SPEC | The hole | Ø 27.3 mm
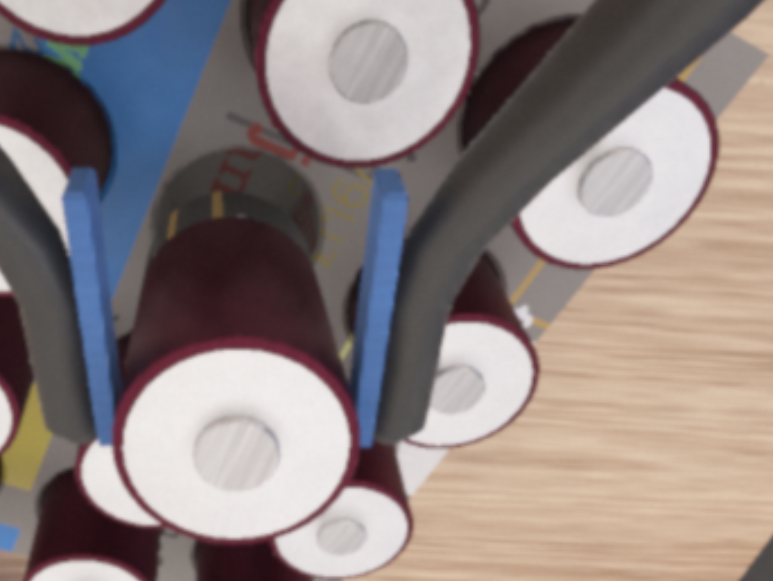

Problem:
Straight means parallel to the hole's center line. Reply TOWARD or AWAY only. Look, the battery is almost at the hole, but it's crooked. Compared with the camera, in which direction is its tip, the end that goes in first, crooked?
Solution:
AWAY
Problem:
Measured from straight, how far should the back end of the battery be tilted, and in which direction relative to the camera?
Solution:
7.7°, away from the camera
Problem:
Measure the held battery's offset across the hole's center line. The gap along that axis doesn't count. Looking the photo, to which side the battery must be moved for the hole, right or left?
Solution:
Right
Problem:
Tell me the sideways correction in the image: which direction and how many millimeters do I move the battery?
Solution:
Right, 1.6 mm
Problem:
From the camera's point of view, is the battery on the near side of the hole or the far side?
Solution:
The far side.
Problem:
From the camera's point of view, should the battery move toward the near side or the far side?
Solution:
Toward the near side.
